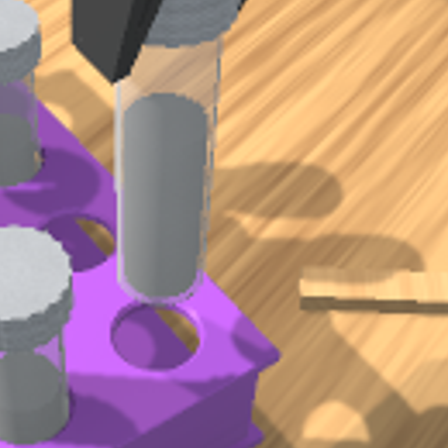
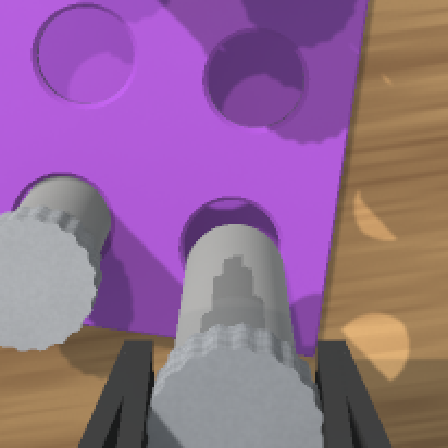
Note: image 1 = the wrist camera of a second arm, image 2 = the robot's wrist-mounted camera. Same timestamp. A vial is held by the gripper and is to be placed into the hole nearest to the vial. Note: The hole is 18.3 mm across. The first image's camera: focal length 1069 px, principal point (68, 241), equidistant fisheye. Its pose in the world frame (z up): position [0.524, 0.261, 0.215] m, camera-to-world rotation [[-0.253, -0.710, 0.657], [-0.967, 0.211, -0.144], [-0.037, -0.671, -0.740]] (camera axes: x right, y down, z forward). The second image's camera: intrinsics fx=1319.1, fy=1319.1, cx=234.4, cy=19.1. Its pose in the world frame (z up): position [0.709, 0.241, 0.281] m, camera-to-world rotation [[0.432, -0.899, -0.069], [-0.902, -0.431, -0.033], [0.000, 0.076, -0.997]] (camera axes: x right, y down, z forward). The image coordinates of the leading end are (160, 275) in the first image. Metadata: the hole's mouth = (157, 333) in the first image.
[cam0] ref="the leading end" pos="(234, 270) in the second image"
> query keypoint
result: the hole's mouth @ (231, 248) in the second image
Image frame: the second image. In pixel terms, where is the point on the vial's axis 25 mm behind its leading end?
(234, 313)
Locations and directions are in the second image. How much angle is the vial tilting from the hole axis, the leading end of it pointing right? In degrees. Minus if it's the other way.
0
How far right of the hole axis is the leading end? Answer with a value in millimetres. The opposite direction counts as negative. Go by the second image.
+0.6
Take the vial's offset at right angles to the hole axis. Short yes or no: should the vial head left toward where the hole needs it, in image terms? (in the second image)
Yes
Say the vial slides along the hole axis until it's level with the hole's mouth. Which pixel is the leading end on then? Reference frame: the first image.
(157, 330)
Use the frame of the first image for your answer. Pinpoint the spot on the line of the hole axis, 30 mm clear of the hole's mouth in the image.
(161, 236)
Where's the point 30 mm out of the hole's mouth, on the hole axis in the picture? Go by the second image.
(231, 293)
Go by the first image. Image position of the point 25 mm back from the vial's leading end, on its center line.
(163, 185)
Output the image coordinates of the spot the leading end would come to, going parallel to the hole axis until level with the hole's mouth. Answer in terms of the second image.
(234, 245)
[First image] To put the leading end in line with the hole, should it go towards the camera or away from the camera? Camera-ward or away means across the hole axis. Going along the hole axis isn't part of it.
Towards
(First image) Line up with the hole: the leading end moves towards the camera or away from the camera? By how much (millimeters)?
0.8 mm towards
